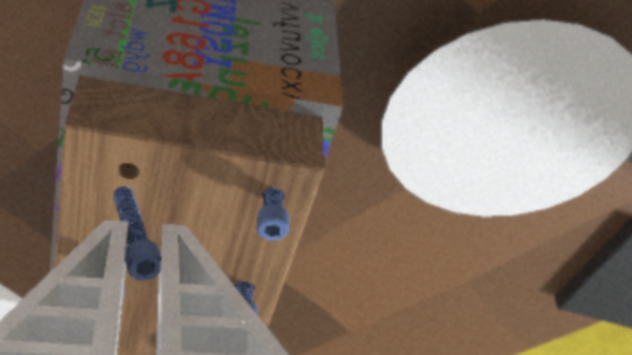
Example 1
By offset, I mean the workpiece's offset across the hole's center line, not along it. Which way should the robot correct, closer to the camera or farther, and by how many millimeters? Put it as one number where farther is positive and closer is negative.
+2.2 mm

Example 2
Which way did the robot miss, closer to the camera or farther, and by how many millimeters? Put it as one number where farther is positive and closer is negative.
-2.2 mm

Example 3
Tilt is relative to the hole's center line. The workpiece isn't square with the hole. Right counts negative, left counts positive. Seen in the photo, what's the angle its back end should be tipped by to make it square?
16°

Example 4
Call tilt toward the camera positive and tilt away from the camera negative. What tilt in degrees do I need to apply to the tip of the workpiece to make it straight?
+14°

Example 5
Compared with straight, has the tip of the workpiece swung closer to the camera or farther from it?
farther

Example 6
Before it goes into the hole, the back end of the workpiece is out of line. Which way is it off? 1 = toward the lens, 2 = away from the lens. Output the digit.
1
